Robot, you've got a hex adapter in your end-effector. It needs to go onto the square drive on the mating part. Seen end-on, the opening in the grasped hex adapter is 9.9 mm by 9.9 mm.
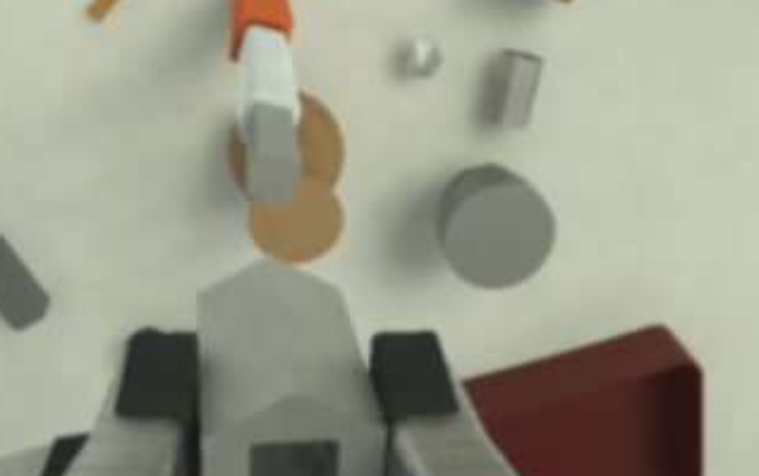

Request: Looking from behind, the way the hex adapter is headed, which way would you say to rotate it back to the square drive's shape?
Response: Clockwise.

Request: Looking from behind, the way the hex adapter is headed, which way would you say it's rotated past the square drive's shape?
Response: Counterclockwise.

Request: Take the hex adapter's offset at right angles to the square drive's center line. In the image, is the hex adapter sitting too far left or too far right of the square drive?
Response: Left

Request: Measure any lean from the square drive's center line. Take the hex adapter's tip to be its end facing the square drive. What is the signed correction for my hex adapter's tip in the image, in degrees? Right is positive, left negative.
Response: 3°

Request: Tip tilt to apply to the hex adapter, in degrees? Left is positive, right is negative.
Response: -3°

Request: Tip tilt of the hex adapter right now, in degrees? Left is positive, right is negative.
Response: +3°
